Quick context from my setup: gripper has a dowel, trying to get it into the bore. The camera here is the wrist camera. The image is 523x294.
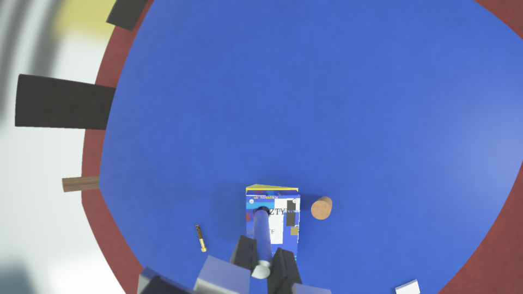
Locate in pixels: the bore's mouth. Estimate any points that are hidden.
x=262, y=213
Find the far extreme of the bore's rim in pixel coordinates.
x=262, y=219
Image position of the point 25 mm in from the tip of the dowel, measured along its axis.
x=261, y=225
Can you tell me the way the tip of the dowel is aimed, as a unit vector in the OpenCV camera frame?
[0.00, -0.01, 1.00]
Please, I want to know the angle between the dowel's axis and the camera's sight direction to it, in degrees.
20
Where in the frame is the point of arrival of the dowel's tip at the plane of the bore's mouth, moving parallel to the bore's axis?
x=261, y=214
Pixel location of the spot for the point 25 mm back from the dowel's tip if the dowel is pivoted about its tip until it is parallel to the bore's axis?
x=261, y=225
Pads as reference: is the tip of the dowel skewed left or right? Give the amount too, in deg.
0 degrees
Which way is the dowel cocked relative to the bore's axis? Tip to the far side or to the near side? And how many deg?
0 degrees
